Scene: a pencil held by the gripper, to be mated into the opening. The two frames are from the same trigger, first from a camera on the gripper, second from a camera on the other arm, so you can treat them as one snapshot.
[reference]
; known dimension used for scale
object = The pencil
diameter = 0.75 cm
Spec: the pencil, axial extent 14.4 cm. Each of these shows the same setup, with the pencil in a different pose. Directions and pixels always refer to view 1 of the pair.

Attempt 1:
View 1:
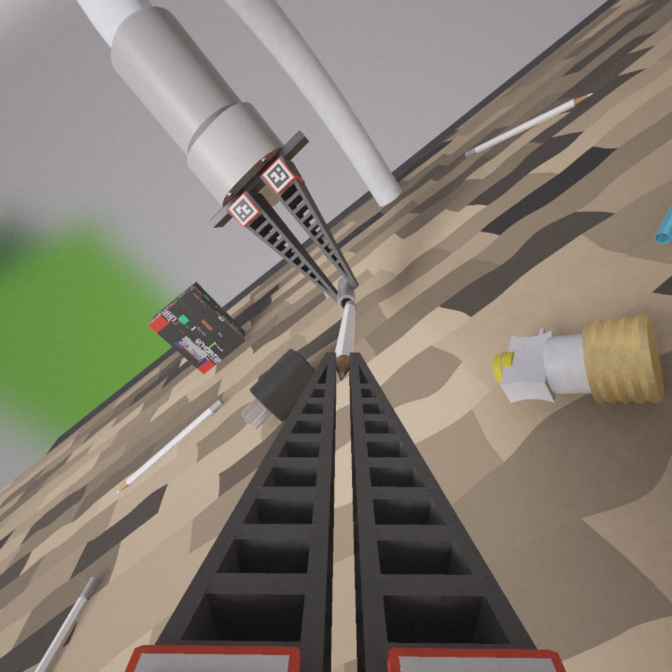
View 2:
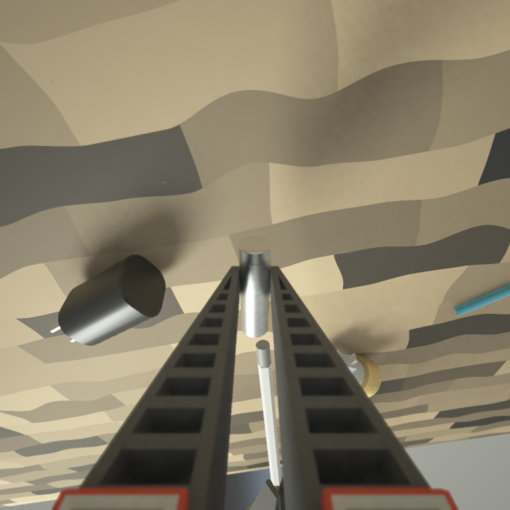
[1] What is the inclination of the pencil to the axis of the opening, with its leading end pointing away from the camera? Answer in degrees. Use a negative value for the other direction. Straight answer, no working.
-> 11
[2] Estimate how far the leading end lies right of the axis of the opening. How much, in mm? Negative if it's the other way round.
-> 2.8
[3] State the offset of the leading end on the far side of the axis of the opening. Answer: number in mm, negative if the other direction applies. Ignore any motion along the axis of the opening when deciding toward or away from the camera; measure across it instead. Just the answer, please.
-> -3.0
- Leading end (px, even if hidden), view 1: (350, 305)
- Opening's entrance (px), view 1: (346, 303)
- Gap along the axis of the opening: 12.2 mm

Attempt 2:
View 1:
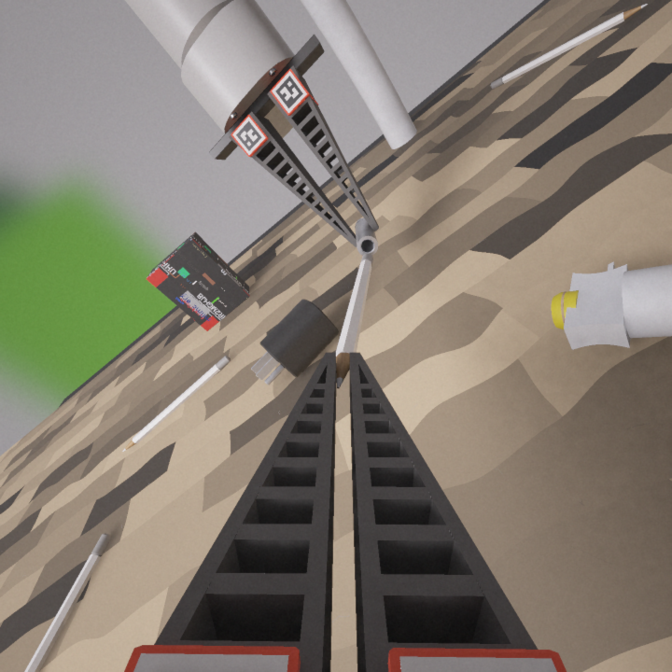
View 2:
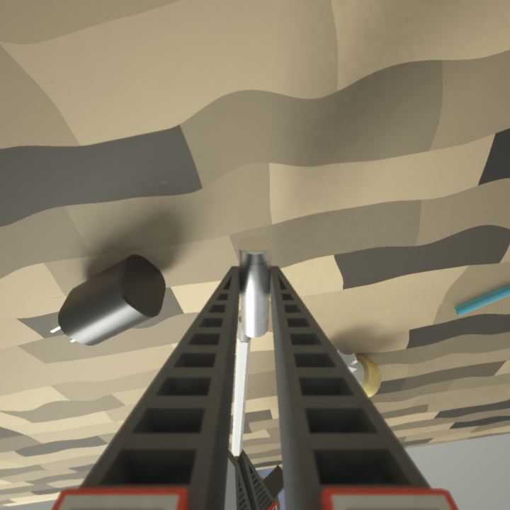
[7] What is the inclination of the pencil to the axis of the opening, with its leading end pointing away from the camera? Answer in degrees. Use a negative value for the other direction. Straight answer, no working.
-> 4
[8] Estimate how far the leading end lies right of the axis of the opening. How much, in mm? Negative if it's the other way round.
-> -1.5
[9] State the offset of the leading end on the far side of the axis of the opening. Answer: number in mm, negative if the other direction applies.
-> 7.9
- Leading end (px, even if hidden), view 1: (367, 258)
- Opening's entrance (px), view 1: (367, 246)
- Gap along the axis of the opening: 0.5 mm

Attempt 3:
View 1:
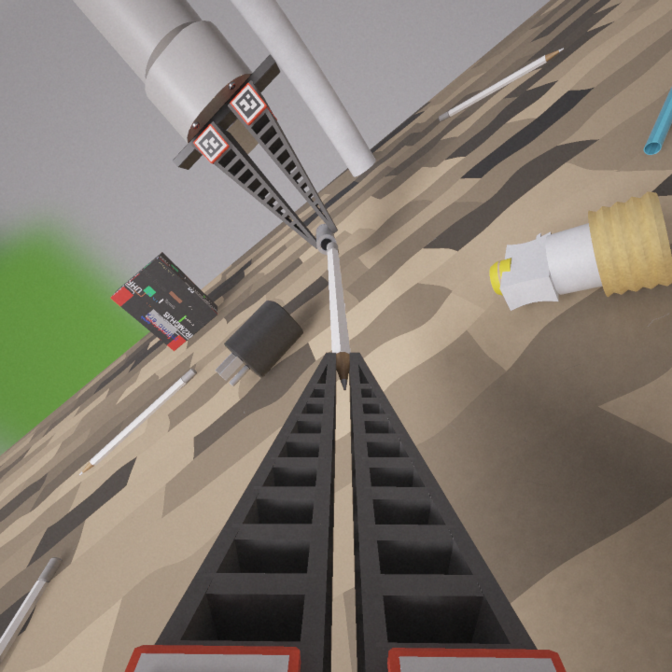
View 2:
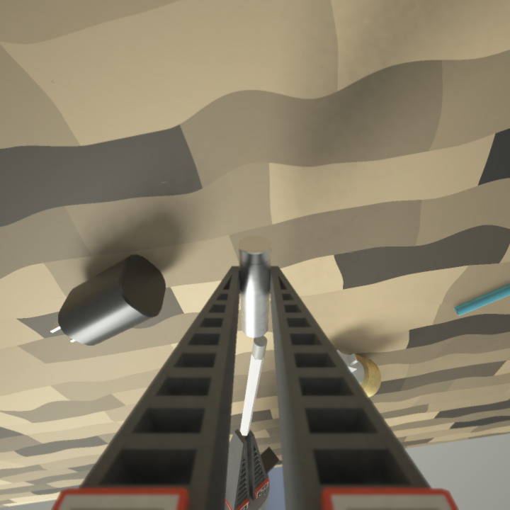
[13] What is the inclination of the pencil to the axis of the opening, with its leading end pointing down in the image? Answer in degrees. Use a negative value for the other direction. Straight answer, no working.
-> -6
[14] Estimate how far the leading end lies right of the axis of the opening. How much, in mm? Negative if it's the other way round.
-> 3.3
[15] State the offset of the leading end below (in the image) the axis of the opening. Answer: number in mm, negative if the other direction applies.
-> -0.8
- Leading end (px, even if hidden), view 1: (332, 247)
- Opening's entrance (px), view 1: (326, 244)
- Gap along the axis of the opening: 11.9 mm

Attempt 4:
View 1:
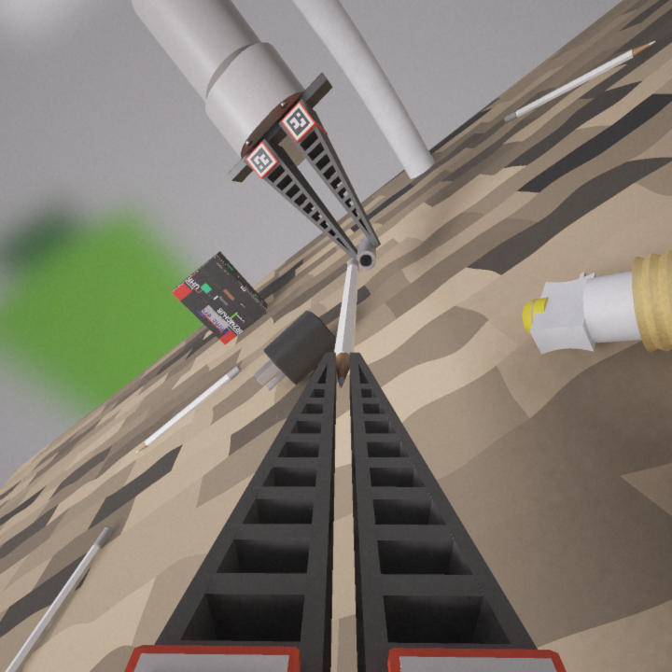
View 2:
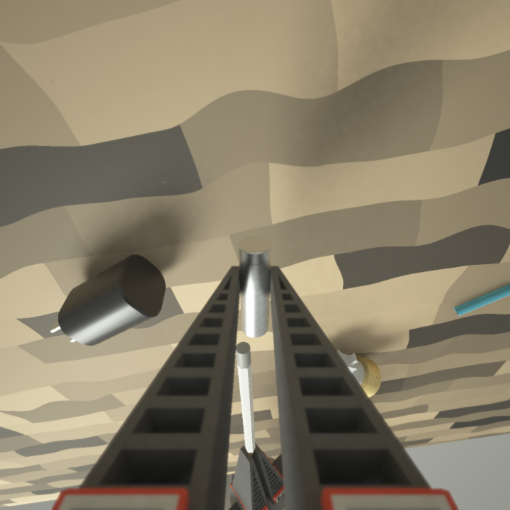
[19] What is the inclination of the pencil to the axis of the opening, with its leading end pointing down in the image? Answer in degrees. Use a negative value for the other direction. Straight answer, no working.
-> 0
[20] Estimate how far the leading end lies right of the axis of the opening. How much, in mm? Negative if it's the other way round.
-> -8.2
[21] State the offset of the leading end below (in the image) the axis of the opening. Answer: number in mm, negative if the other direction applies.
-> -0.2
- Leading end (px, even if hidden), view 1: (353, 263)
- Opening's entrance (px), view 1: (366, 261)
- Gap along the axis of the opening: 8.8 mm
